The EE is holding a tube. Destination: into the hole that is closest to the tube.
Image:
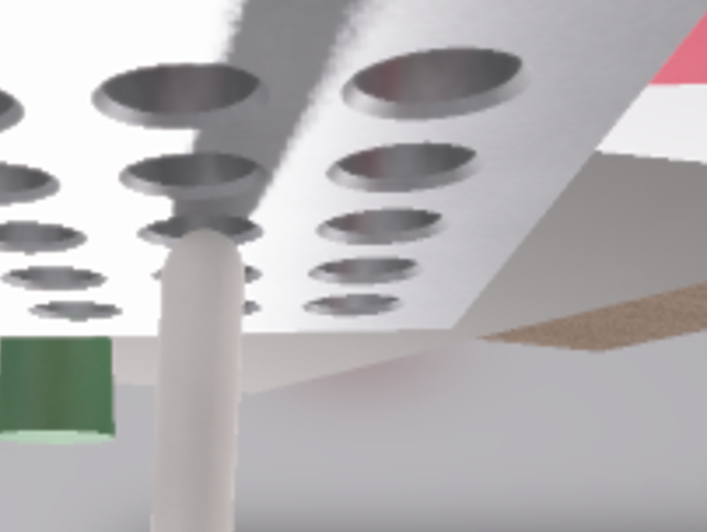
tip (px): (204, 231)
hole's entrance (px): (200, 233)
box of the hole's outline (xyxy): [144, 217, 256, 247]
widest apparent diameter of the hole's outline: 112 px
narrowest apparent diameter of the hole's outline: 30 px
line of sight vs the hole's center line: 76°
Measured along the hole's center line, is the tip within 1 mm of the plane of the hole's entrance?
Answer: yes
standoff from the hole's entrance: 0 mm
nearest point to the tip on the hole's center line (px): (200, 235)
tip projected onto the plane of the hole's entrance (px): (204, 229)
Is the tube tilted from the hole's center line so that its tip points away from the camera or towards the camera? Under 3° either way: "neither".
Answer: neither
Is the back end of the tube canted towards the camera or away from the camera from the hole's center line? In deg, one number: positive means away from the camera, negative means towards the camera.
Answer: 0
